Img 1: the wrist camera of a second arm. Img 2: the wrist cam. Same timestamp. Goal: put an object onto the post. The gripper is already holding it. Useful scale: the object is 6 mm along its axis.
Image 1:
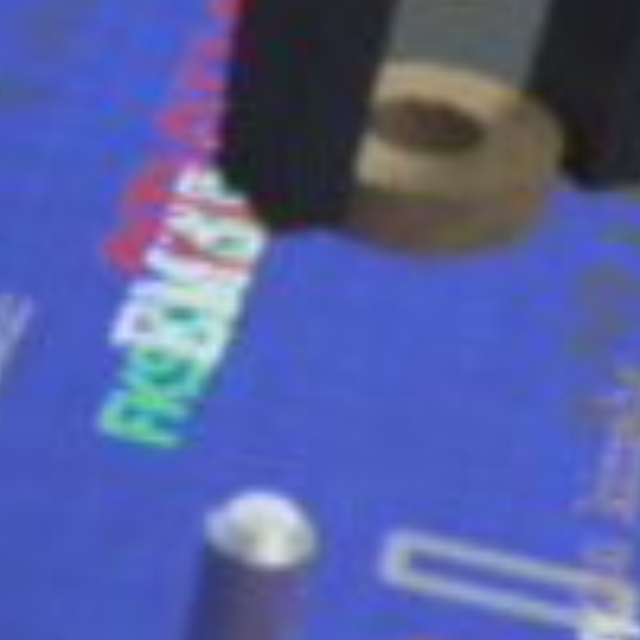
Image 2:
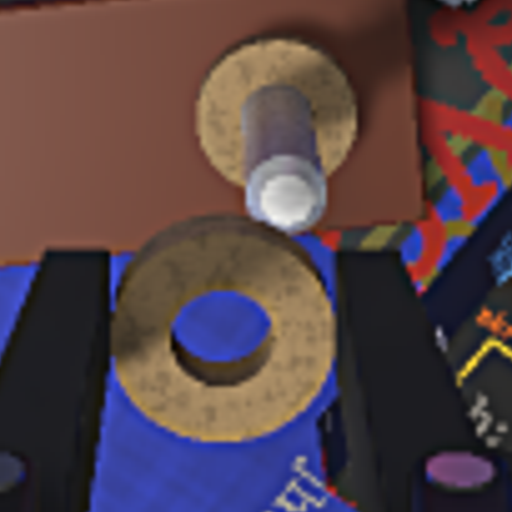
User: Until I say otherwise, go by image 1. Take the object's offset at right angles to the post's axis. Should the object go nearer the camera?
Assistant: Yes
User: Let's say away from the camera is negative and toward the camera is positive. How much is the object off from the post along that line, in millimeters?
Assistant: -6.0 mm
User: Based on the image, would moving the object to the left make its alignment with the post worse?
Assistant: No
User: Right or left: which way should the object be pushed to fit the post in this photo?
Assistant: It should be pushed to the left.
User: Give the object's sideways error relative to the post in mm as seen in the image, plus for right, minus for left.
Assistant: +5.4 mm
